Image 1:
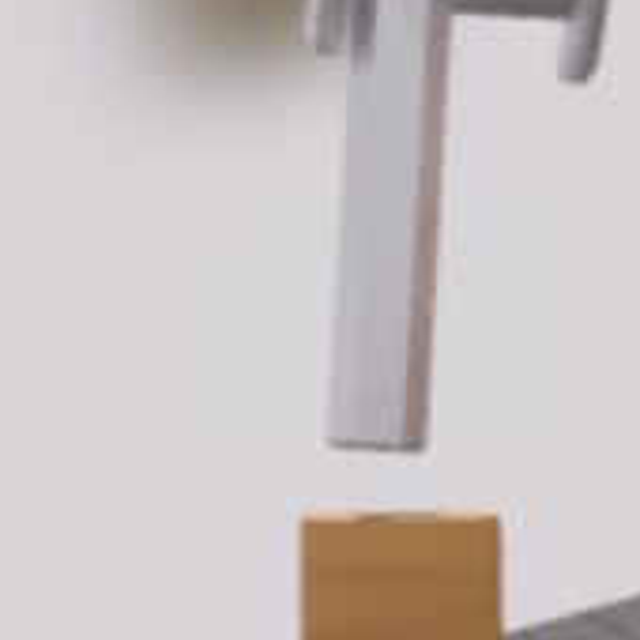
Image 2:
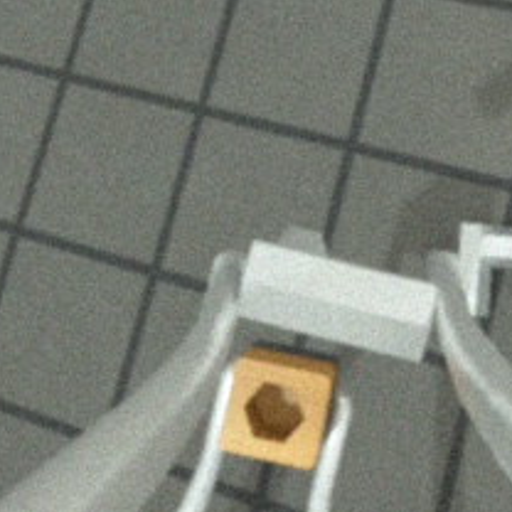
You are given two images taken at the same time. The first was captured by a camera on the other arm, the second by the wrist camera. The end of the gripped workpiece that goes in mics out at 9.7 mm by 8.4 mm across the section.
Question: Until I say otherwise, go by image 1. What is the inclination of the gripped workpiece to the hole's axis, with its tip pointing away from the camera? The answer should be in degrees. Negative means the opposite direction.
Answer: 0

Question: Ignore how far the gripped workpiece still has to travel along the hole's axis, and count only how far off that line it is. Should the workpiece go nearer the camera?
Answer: Yes

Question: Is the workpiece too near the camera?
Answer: No

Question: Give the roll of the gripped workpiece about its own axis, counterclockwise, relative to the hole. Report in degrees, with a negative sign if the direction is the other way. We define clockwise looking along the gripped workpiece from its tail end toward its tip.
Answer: -3

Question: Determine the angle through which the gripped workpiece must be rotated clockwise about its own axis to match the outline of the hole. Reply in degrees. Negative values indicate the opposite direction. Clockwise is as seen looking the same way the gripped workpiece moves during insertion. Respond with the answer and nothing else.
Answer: -3

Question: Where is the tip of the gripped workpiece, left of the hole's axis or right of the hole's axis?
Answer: Left

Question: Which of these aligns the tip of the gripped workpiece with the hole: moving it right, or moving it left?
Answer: Right

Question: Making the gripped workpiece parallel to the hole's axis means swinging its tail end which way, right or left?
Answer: Left

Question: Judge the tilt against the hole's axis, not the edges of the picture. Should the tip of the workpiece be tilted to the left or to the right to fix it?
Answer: The tip should be tilted to the right.
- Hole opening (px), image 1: [395, 514]
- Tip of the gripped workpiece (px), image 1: [375, 451]
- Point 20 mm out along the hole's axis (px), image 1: [392, 267]
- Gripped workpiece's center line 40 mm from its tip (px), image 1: [400, 39]
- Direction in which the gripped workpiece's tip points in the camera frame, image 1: [-0.06, 0.99, -0.09]
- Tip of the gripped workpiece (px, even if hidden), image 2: [300, 255]
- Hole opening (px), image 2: [274, 412]
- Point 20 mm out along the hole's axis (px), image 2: [255, 440]
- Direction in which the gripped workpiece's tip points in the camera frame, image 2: [-0.03, 0.16, 0.99]
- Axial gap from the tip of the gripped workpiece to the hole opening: 0.52 cm
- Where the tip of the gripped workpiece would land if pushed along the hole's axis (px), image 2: [303, 253]
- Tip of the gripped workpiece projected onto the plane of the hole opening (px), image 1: [376, 505]

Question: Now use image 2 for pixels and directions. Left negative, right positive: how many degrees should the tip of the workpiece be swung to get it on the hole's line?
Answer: 4°

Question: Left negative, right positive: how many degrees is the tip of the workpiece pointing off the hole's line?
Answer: -4°

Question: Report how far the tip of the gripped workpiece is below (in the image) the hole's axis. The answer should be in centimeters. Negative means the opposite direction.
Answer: -2.45

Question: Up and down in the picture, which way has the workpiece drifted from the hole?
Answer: Up
